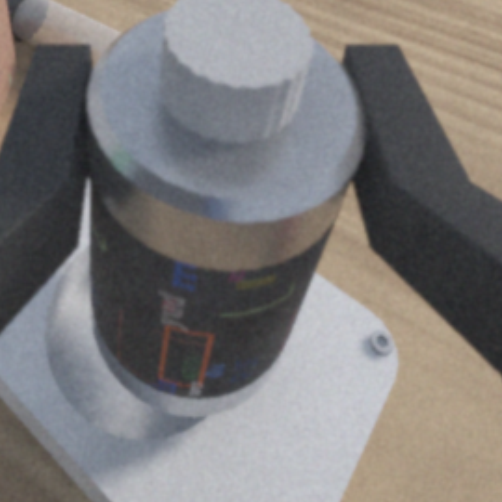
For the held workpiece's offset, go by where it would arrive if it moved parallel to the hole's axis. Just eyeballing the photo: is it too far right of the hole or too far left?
It's too far right.

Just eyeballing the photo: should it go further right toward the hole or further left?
It should go further left.

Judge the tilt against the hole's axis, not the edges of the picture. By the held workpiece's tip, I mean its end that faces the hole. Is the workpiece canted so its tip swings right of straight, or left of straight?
Left

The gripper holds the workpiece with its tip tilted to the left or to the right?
The tip is tilted to the left.
